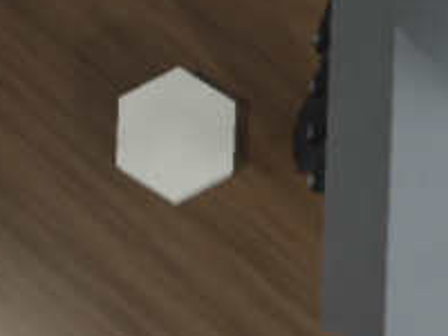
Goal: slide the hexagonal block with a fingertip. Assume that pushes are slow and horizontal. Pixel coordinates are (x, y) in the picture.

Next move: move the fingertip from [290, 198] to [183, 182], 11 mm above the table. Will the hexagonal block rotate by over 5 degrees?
Yes
